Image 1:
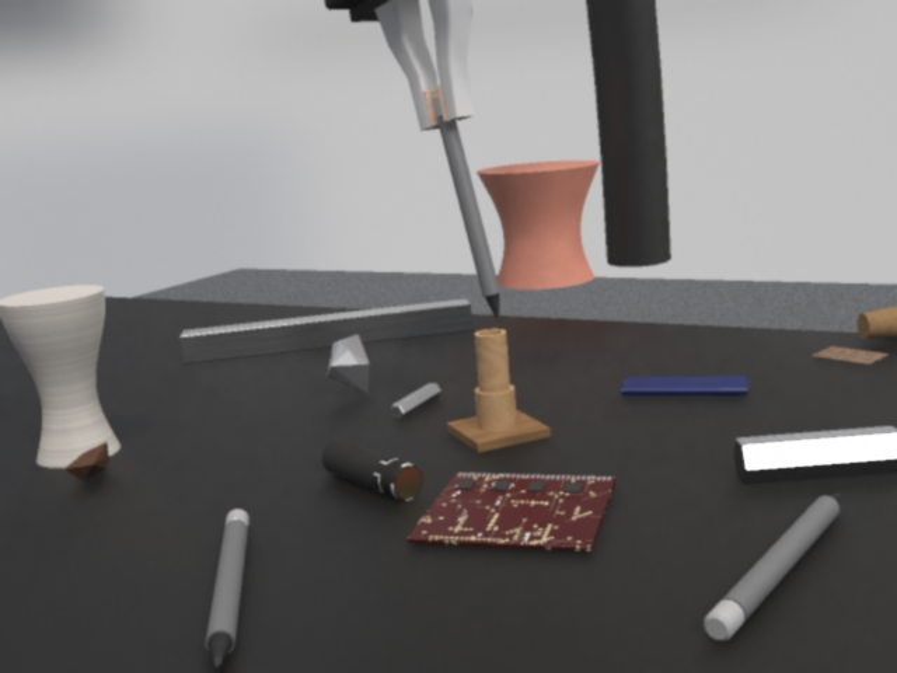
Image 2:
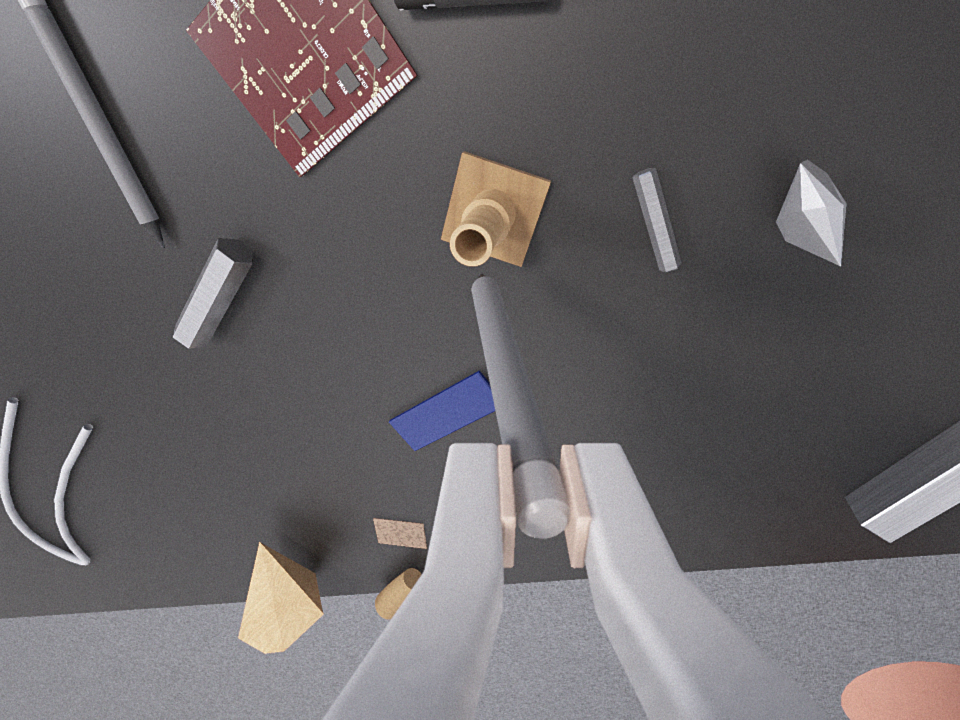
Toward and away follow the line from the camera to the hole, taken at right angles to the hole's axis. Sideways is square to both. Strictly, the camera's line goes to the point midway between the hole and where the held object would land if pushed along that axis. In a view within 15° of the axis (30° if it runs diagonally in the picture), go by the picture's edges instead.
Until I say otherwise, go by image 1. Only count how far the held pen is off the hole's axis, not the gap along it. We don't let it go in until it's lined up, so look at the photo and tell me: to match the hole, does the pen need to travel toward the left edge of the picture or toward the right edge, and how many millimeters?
Toward the left edge, 4.2 mm

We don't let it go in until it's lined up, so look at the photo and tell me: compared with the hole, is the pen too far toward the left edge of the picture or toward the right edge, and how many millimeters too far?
Toward the right edge, 4.2 mm

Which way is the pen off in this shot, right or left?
It's off to the right.

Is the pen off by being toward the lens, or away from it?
Away from the lens, 8.6 mm.

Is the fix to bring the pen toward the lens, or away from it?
Toward the lens, 8.6 mm.

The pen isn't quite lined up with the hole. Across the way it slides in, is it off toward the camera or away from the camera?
away

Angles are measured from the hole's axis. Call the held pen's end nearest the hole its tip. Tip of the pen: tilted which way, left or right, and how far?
10° to the right

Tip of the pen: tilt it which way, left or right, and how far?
10° to the left

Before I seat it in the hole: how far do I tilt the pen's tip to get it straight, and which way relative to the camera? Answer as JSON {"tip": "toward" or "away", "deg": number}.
{"tip": "away", "deg": 12}
